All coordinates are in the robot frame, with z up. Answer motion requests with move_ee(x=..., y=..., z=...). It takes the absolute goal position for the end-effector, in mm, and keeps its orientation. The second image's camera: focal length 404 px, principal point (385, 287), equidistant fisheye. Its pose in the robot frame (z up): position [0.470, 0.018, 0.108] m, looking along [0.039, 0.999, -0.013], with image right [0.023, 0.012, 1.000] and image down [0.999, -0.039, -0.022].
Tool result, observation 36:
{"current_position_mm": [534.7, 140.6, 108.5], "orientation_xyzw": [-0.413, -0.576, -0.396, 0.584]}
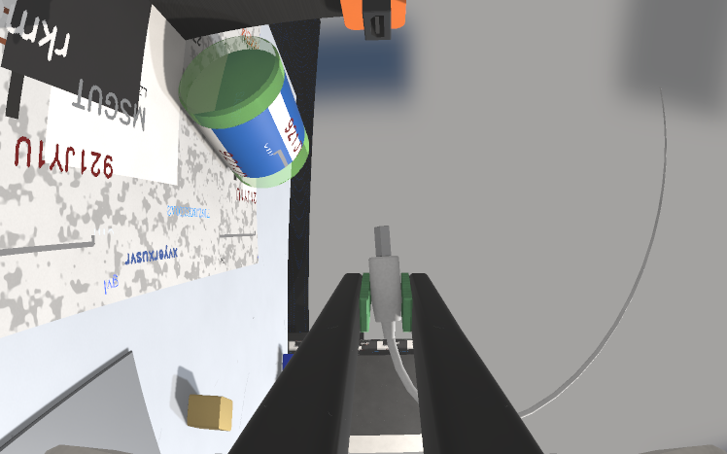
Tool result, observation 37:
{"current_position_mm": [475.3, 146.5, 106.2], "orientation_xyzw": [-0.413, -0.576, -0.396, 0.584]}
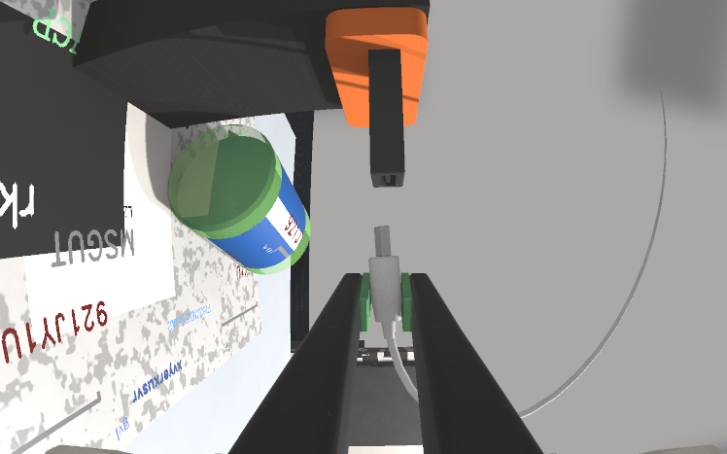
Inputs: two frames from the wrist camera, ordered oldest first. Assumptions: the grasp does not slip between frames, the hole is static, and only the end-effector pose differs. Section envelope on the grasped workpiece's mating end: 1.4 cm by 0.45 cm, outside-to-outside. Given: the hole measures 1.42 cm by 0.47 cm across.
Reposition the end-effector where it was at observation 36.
move_ee(x=534.7, y=140.6, z=108.5)
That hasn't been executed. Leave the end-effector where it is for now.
move_ee(x=475.3, y=146.5, z=106.2)
